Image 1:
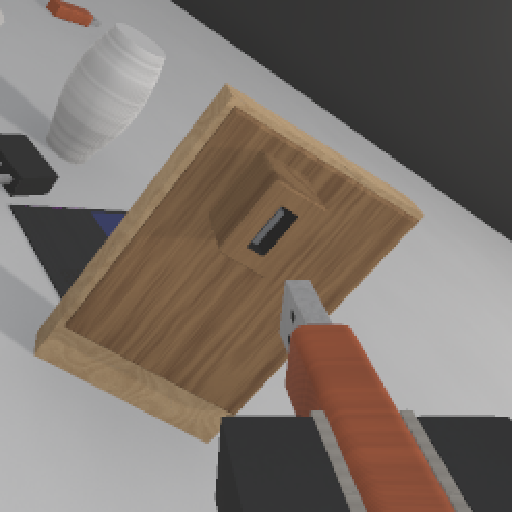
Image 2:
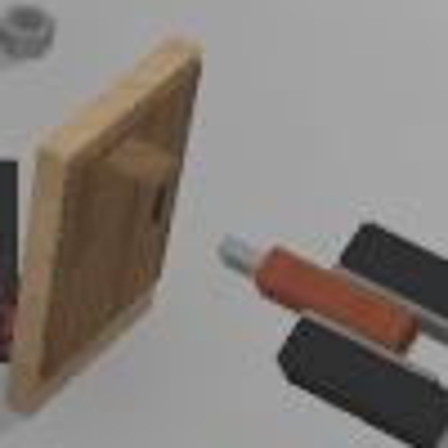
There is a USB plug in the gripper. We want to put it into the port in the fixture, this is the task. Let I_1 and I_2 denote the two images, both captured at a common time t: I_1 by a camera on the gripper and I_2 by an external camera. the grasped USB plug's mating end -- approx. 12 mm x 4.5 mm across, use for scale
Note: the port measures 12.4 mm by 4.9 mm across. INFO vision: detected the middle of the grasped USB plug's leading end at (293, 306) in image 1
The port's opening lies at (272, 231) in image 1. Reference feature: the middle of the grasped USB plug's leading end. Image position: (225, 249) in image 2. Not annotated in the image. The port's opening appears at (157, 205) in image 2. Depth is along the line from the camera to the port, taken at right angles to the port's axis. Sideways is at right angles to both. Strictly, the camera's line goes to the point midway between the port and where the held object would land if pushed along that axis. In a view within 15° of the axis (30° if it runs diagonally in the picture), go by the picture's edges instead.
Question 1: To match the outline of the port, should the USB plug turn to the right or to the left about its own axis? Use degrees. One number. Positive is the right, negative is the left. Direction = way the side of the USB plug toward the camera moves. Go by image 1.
32
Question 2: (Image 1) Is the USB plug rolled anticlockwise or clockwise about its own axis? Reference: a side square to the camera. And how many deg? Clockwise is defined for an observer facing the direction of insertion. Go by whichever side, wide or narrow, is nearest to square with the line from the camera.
Clockwise, 26 degrees
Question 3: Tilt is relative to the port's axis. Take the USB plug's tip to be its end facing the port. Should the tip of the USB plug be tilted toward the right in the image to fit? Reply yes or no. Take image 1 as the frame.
yes
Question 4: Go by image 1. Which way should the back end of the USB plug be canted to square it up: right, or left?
It should be canted left.
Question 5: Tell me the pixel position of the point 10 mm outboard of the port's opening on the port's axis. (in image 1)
(285, 261)
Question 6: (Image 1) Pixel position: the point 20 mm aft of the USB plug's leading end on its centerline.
(336, 397)
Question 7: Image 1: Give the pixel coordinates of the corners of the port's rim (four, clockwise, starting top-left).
(281, 205), (299, 216), (263, 257), (245, 247)
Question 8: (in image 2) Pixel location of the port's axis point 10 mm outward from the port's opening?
(191, 223)
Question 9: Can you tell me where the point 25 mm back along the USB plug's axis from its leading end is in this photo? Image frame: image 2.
(313, 293)
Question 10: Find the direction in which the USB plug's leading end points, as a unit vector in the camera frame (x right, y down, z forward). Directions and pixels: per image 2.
[-0.78, -0.49, 0.39]
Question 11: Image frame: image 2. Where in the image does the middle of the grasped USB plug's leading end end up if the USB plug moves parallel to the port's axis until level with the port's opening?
(156, 212)
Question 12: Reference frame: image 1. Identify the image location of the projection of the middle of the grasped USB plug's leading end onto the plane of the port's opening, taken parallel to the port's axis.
(266, 239)
